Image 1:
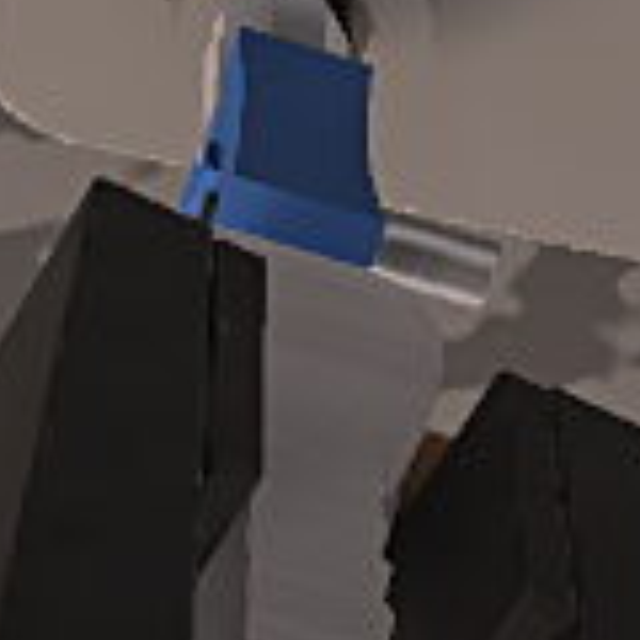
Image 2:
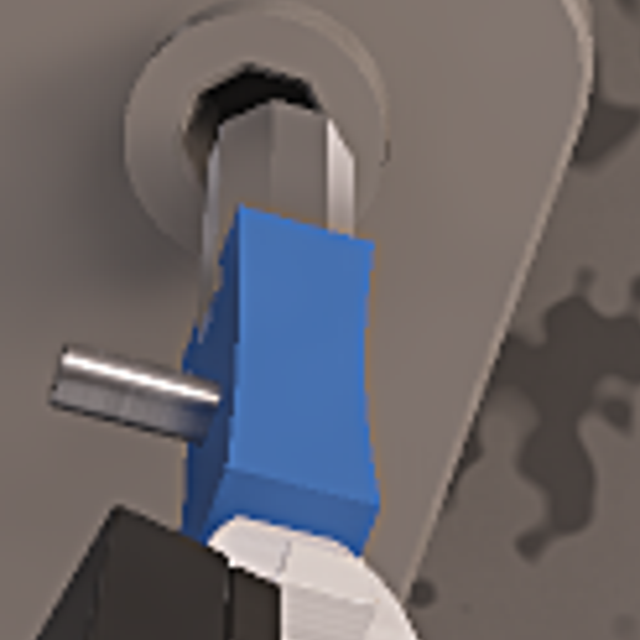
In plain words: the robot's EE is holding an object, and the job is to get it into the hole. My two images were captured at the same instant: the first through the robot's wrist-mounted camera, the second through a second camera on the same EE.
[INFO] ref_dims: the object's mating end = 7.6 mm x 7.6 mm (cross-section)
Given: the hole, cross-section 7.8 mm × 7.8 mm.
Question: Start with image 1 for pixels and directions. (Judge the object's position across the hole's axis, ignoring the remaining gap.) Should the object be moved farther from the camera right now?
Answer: Yes
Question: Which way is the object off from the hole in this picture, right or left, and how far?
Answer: Left, 2 mm
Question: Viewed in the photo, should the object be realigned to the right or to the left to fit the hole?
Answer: Right
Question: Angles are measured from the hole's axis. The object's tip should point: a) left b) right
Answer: a
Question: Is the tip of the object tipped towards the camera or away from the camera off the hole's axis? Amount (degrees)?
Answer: 18.4° away
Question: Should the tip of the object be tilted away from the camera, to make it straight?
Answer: No
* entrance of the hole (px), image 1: (303, 38)
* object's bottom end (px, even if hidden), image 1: (277, 46)
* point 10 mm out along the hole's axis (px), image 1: (318, 145)
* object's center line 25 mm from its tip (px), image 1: (276, 204)
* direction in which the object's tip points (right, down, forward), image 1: [-0.01, -0.30, 0.95]
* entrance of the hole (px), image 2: (254, 143)
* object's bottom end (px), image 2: (279, 156)
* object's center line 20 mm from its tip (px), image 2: (275, 359)
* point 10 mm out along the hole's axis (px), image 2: (235, 184)
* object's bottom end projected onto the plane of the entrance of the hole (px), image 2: (281, 151)
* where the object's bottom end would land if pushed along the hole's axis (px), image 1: (275, 33)
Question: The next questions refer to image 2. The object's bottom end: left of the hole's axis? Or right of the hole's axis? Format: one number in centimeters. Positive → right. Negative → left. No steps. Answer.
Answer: 0.2
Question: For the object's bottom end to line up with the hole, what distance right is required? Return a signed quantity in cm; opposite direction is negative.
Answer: -0.2
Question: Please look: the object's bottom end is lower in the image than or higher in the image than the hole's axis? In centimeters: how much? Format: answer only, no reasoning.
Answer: 0.0 cm
